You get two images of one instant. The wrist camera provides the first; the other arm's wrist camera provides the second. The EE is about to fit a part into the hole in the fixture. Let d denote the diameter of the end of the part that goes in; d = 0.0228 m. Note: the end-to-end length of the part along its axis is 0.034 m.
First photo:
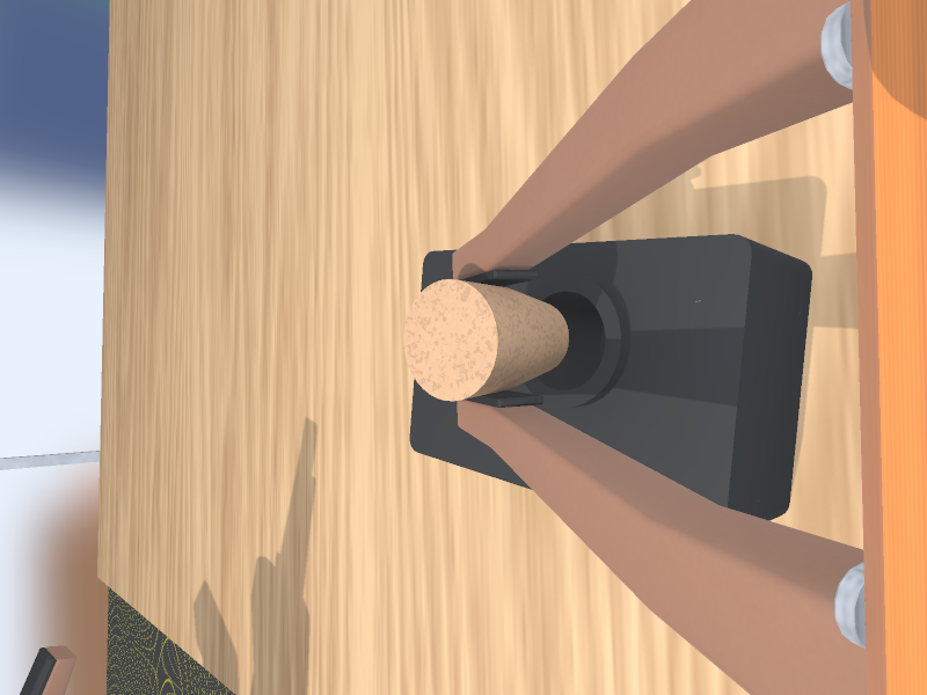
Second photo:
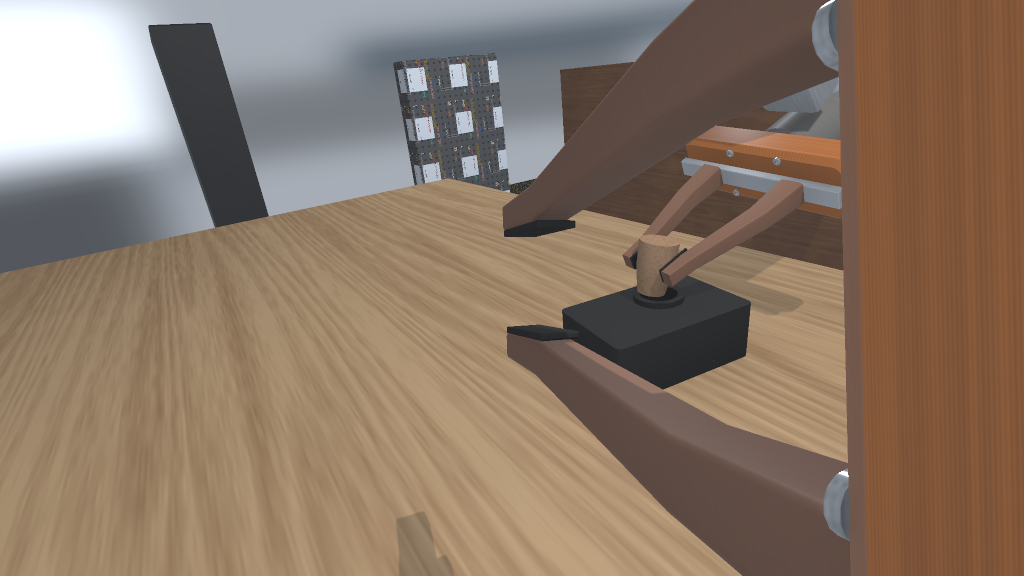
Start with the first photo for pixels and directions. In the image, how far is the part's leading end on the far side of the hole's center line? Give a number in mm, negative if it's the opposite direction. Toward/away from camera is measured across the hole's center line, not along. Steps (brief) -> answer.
The first photo: leading end at x=537, y=337, hole at x=562, y=340
The second photo: leading end at x=650, y=291, hole at x=658, y=293
Let g be the gap along the axis, d the offset away from the first photo's camera, and s the offset downward in the first photo
s ≈ -0.4 mm
In the first photo it looks 6.1 mm out along the axis: 0.6 g + 0.8 d = 6.1
In the second photo it looks 0.9 mm out along the axis: 0.91 g - 0.27 d - 0.31 s = 0.9
Solving: g = 2.5 mm, d = 5.7 mm
Answer: 5.7
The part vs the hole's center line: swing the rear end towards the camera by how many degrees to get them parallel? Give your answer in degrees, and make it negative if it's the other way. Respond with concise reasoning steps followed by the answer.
Leading end at x=537, y=337
30 mm back along its center line: x=460, y=339
If it were straight, that would be at x=445, y=330
The difference has a component of 14.1 px closer to the camera
At about 3.29 px/mm, that's 14.1 / 3.29 = 4.3 mm
Its rear end leans asin(4.3 / 30) = 8° that way, so its leading end points farther from the camera
Answer: -8
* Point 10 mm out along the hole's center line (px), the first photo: x=535, y=338
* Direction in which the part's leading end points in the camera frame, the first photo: [0.62, -0.03, 0.78]
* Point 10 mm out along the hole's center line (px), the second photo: x=658, y=278
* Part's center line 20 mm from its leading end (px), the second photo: x=655, y=261
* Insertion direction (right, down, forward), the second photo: [0.10, 0.92, 0.39]
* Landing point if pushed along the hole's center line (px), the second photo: x=650, y=295
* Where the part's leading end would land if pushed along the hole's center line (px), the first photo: x=543, y=337
